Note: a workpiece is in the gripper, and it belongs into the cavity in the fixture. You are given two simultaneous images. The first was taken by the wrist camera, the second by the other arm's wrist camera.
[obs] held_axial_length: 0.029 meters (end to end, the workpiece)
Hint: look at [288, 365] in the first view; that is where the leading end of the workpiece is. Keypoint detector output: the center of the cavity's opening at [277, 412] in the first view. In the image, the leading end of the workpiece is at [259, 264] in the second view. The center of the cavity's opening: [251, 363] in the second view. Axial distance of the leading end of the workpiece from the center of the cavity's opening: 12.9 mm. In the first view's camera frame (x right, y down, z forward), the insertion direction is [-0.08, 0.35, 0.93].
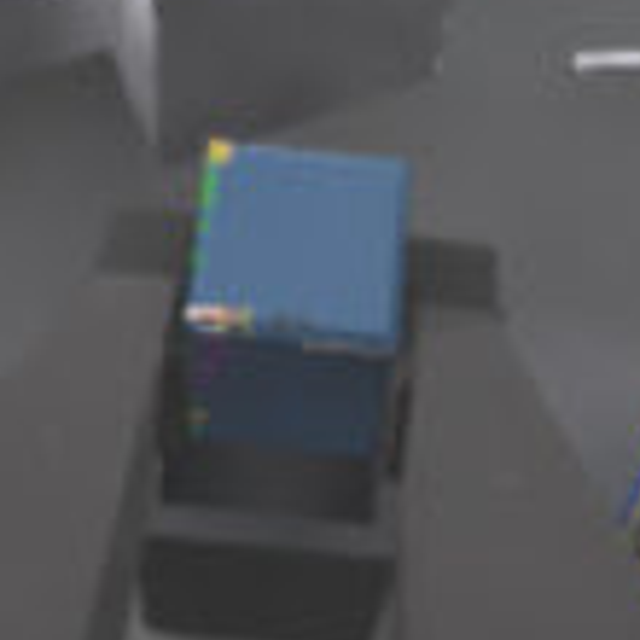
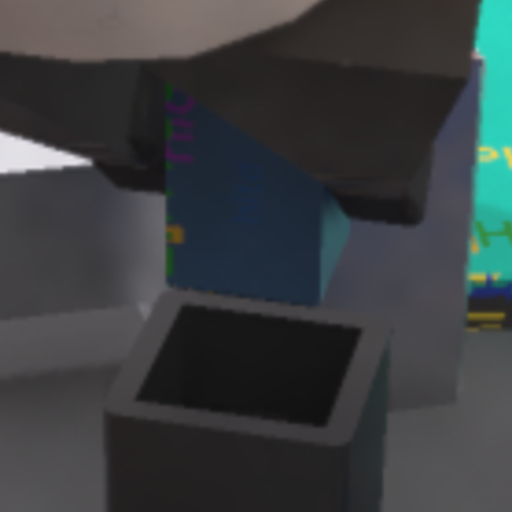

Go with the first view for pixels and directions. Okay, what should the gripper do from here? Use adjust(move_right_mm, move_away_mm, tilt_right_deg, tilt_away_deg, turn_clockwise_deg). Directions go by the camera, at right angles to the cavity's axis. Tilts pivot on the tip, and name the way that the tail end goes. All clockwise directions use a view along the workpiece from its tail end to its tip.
adjust(-0.6, -0.3, 0, 0, 0)
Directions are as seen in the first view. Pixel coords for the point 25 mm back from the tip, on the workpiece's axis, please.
[300, 258]
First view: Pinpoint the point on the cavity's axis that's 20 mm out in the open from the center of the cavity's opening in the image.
[284, 339]
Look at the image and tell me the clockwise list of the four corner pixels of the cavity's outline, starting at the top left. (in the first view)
[182, 301], [393, 323], [376, 526], [157, 503]
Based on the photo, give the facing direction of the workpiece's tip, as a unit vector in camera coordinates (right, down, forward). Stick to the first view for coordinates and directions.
[-0.08, 0.35, 0.93]
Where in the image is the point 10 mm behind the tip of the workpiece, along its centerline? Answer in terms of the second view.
[261, 184]
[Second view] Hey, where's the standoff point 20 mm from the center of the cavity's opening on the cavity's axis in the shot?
[254, 208]
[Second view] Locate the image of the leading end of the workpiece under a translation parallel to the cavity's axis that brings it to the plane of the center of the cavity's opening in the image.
[257, 363]
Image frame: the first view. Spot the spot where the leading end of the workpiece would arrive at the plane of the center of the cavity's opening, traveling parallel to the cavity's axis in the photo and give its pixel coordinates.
[284, 410]
